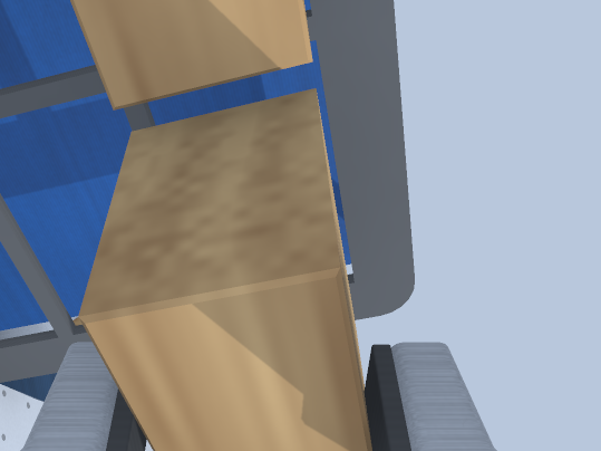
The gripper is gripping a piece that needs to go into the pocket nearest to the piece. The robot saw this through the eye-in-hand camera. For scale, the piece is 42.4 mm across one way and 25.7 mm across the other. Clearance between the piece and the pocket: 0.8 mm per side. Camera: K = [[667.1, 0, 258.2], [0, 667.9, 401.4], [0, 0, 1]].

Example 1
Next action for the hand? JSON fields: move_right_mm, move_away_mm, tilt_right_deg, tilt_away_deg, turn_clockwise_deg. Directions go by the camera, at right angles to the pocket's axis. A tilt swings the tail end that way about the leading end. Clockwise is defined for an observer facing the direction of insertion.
{"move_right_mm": 0.1, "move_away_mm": -0.3, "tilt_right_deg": 0, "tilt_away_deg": 0, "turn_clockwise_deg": 0}
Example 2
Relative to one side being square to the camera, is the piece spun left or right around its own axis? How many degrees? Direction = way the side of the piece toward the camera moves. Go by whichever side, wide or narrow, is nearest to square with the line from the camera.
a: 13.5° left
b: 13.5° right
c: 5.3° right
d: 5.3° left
a
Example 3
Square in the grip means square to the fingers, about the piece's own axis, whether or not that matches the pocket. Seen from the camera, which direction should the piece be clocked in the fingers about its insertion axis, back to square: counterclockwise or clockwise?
clockwise
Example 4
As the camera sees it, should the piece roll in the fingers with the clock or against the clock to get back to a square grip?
with the clock
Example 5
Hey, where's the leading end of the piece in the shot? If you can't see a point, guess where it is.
(257, 240)
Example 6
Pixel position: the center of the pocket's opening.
(258, 195)
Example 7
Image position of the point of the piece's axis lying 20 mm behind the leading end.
(257, 323)
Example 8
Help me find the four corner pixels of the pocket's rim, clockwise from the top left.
(136, 84), (316, 40), (354, 282), (216, 308)
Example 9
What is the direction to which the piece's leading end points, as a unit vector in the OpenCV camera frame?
[0.00, -0.73, 0.68]
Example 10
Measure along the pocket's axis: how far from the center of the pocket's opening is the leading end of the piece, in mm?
13 mm
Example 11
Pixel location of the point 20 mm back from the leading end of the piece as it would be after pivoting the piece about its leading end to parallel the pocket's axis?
(257, 323)
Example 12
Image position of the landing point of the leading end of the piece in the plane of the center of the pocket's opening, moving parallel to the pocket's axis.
(257, 196)
